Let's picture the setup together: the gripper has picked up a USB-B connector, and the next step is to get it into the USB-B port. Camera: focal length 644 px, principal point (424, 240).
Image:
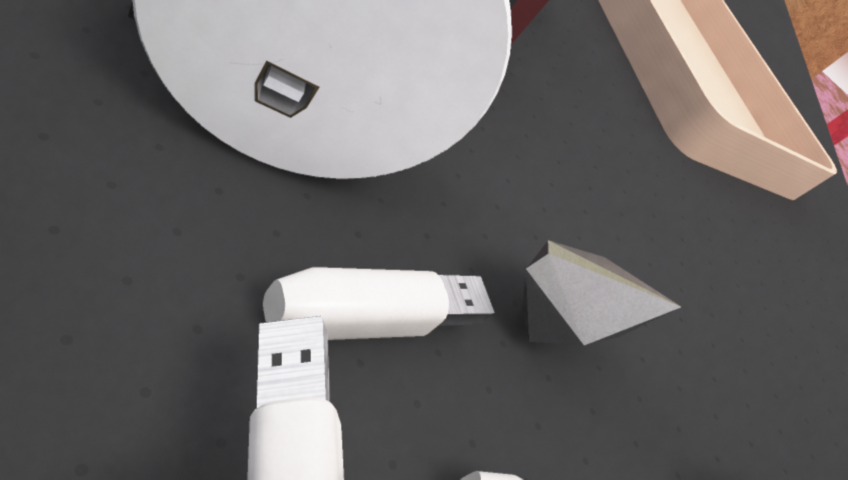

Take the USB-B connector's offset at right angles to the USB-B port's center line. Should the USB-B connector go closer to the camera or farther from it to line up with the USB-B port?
Closer
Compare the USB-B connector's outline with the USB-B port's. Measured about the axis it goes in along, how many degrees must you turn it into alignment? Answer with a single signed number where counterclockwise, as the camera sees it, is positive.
-34 degrees
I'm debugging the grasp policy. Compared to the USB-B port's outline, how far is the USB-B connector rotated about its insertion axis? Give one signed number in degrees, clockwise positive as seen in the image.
-34°
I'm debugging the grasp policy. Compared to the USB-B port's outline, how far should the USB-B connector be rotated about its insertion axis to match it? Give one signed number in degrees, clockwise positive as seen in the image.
34°
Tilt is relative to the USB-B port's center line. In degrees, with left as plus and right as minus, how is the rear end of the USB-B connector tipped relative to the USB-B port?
-8°
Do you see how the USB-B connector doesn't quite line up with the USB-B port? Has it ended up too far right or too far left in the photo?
It's ended up too far right.
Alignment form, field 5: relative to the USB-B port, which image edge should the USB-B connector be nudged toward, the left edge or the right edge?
Left edge
